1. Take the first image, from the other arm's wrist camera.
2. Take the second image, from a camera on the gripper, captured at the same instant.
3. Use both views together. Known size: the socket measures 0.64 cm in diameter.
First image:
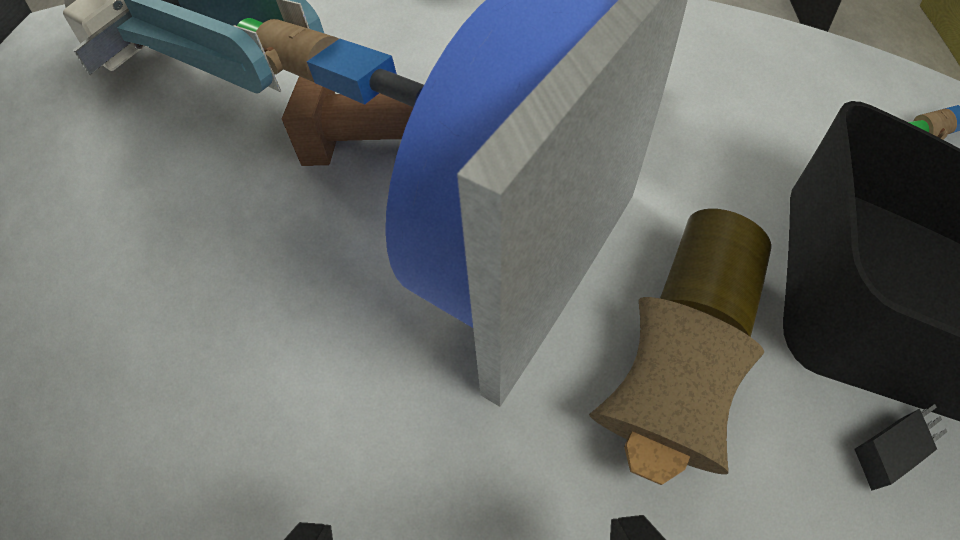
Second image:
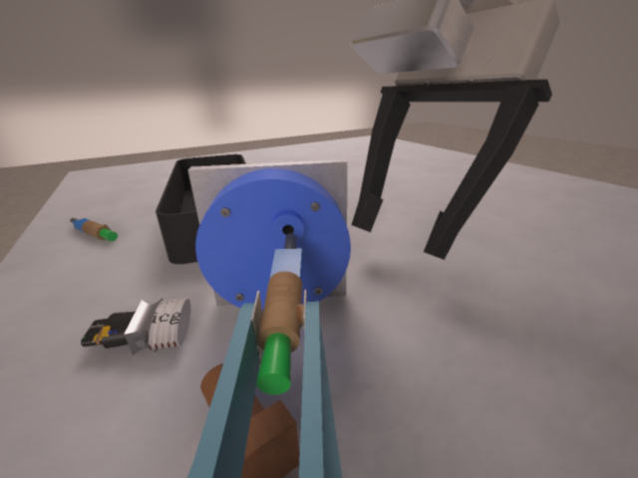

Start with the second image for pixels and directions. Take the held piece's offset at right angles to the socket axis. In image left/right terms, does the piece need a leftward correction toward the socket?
Yes
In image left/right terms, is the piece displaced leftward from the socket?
No
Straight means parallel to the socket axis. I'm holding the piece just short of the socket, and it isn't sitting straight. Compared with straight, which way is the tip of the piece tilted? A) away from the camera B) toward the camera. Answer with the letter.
B
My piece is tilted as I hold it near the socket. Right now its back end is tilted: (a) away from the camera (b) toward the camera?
a
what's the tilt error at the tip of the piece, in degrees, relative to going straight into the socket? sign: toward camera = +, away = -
+5.3°
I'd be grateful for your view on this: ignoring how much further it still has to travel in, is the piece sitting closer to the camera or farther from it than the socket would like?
farther
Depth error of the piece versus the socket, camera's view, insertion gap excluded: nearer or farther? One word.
farther
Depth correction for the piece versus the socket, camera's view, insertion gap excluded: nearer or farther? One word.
nearer
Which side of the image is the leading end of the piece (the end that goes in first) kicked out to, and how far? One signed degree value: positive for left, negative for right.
-4.8°
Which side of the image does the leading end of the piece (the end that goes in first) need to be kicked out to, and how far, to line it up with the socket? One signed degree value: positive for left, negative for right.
4.8°
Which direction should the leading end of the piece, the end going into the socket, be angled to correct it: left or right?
left
